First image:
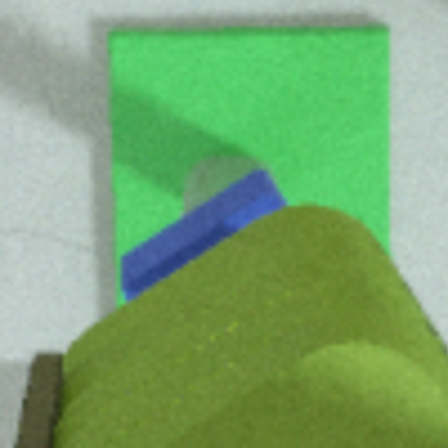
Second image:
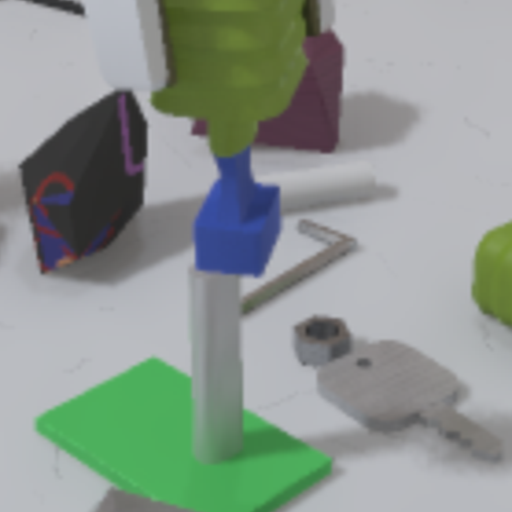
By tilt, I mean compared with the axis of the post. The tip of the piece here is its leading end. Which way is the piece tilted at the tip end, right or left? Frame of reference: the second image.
Right
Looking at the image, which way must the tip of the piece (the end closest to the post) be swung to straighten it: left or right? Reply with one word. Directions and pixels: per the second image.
left
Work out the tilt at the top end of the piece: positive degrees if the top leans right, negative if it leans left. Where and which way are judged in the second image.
-2°
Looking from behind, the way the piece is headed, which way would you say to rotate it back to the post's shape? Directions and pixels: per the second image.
Clockwise.
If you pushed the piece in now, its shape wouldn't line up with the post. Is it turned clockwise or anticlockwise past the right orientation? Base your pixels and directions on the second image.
It's turned anticlockwise past it.
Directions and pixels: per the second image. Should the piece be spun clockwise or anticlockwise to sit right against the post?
clockwise
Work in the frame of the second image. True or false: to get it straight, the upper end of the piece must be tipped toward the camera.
False
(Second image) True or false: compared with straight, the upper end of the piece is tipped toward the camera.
True
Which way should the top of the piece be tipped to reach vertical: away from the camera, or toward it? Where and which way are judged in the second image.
away
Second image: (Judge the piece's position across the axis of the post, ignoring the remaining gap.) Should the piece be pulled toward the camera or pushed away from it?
pushed
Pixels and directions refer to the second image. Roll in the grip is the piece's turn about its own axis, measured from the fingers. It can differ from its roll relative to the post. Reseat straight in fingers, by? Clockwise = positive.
+31°
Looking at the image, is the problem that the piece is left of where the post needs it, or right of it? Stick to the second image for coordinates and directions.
It's right of it.
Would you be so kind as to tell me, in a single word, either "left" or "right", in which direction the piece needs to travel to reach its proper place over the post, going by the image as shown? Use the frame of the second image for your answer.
left
